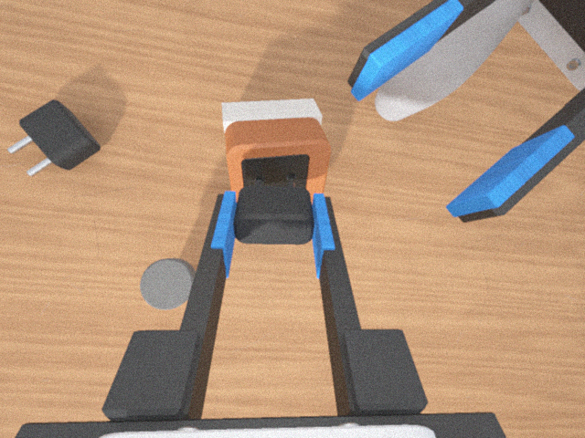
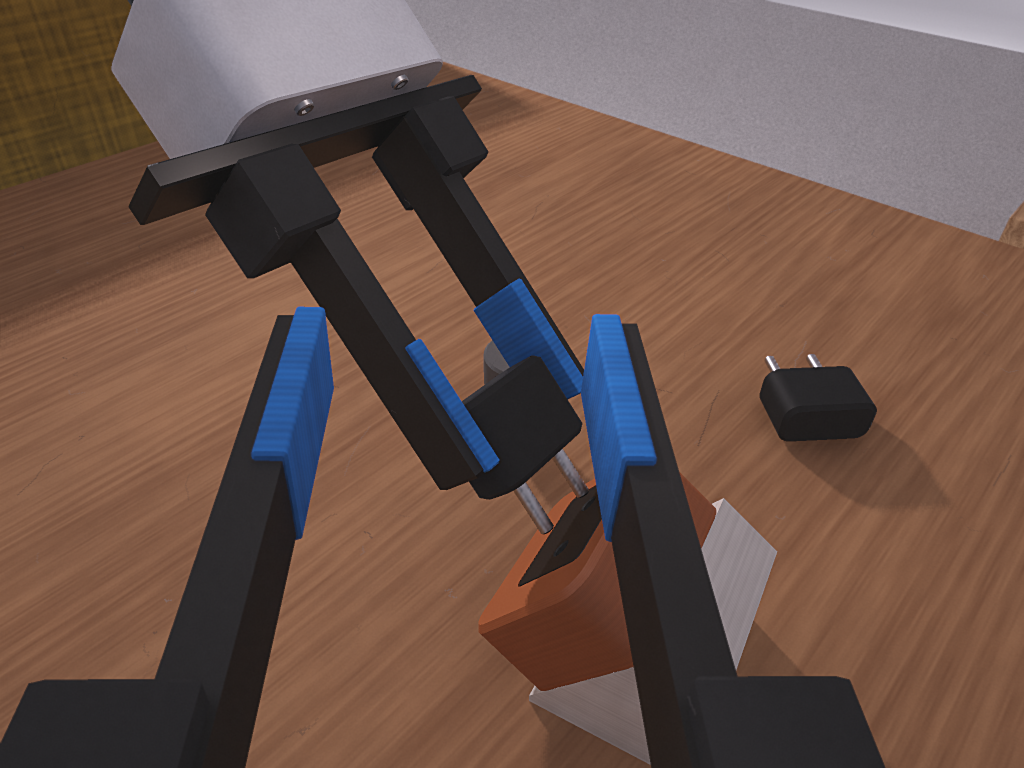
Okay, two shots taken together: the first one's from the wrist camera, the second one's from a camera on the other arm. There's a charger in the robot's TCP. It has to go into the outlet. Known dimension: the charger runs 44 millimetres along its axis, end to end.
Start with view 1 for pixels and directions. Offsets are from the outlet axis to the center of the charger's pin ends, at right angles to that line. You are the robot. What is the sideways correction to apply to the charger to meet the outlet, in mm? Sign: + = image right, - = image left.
+1.2 mm

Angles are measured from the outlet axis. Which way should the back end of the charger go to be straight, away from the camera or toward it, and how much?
Away from the camera, 10 degrees.

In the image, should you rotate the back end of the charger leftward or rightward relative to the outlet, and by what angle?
Rightward, 7°
